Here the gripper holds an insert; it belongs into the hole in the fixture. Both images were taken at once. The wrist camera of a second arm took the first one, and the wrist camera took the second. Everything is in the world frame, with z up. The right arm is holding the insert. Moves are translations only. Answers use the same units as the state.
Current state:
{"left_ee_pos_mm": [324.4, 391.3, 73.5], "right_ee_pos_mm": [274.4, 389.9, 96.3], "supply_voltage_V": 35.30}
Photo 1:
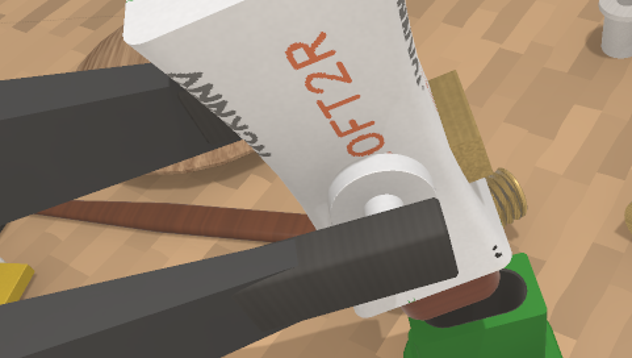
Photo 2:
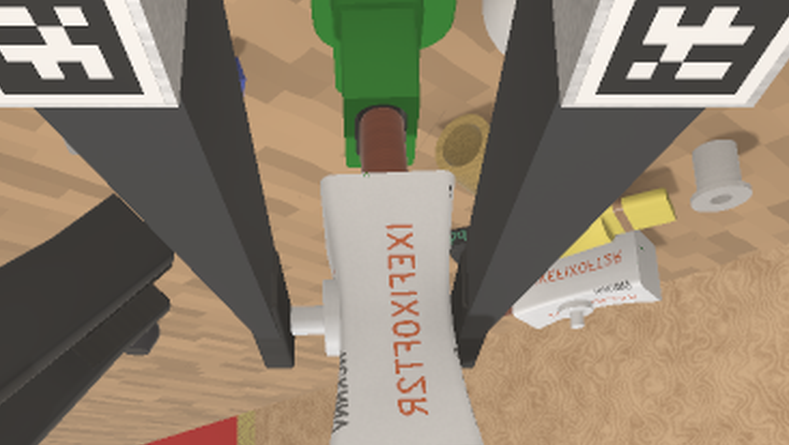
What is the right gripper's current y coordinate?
389.9 mm
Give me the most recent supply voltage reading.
35.30 V
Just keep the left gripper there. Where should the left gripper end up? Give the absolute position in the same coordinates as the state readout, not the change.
[324.4, 391.3, 73.5]
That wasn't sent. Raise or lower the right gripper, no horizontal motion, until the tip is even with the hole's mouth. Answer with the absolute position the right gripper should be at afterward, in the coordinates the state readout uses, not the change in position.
[274.4, 389.9, 91.9]
